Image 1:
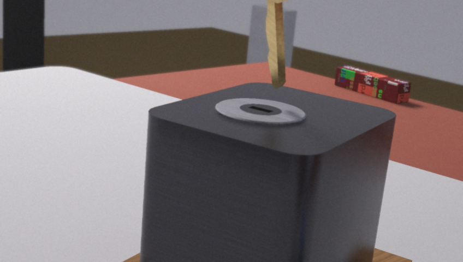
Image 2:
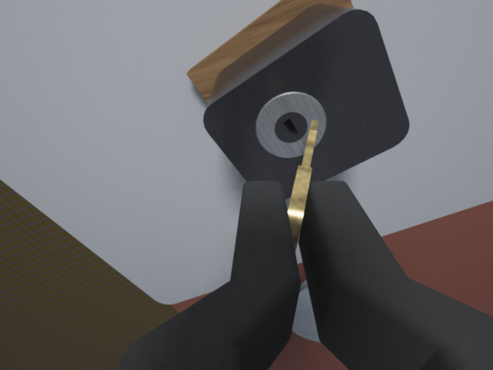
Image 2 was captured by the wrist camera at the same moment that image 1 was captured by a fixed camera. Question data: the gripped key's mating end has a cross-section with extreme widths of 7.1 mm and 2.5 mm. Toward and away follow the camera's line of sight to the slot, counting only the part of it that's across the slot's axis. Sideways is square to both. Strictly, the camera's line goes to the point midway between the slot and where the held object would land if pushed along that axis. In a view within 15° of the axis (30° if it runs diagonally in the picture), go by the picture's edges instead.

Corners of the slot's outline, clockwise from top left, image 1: (247, 107), (252, 106), (274, 111), (269, 112)
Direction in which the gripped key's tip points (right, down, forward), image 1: [0.08, 0.81, 0.58]
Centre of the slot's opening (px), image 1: (260, 109)
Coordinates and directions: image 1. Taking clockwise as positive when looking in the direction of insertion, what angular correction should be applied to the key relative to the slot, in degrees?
-33°
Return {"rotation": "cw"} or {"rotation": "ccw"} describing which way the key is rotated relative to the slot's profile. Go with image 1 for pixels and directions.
{"rotation": "cw"}
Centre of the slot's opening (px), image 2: (290, 128)
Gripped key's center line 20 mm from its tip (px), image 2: (307, 158)
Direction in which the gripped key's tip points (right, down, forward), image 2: [0.28, -0.72, 0.63]
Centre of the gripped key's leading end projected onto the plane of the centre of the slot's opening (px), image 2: (311, 116)
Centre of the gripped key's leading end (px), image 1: (277, 86)
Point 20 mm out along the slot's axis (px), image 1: (267, 45)
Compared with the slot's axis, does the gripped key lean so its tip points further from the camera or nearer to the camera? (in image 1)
Further
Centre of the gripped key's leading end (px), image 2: (315, 122)
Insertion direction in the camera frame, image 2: [0.00, -0.58, 0.82]
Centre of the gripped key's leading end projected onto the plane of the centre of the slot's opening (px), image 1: (275, 104)
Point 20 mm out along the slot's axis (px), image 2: (299, 152)
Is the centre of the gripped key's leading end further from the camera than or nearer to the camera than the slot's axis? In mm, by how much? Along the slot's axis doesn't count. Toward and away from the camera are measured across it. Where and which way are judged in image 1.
8 mm further
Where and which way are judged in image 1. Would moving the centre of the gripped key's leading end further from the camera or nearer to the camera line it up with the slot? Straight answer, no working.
Nearer
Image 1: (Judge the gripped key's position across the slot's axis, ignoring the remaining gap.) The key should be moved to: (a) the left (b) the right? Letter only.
a
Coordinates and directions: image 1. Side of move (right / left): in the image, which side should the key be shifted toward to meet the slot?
Left
